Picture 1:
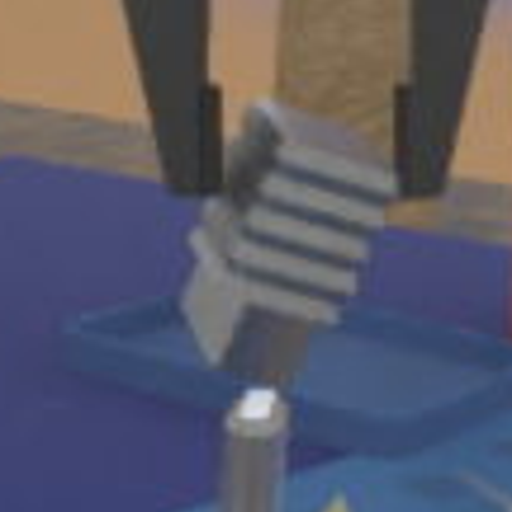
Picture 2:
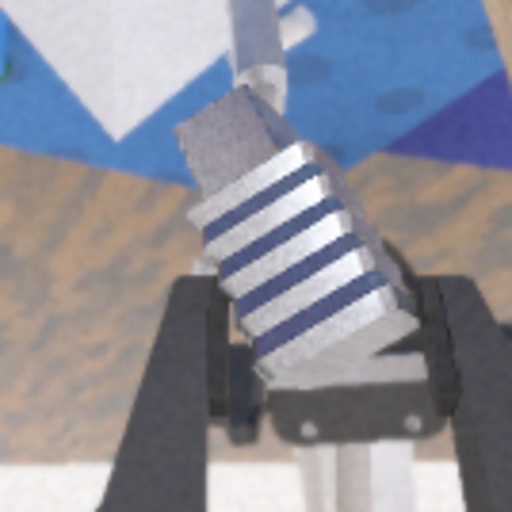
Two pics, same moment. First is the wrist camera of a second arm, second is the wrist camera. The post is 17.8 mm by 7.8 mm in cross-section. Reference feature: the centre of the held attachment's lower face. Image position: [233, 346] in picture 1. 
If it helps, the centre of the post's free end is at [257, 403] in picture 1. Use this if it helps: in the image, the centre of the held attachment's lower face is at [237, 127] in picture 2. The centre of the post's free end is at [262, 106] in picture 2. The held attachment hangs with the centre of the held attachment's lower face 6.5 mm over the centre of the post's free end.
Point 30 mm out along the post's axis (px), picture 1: [271, 200]
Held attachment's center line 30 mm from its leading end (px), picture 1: [313, 165]
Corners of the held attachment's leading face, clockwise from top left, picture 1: [179, 303], [251, 324], [291, 392], [213, 372]
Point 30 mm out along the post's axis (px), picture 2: [287, 295]
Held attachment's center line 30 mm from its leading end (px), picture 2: [333, 317]
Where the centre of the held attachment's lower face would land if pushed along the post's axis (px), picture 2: [233, 90]
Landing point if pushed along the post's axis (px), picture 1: [230, 389]

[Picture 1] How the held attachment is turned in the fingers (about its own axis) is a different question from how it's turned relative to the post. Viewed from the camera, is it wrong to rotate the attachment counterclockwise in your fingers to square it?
Yes

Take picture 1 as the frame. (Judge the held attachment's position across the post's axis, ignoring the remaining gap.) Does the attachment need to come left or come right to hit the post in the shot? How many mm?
Right, 4 mm

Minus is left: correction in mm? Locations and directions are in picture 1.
4 mm

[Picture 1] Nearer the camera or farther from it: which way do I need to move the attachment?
Nearer the camera.

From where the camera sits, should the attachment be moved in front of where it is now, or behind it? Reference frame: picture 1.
in front

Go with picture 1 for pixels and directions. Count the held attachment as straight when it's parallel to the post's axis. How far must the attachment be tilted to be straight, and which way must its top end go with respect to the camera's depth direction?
4.5 degrees, top end away from the camera

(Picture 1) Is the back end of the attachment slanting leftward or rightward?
It slants rightward.

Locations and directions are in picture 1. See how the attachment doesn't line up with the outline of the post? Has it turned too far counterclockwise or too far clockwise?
counterclockwise

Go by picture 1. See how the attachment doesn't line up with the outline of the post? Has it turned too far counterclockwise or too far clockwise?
counterclockwise
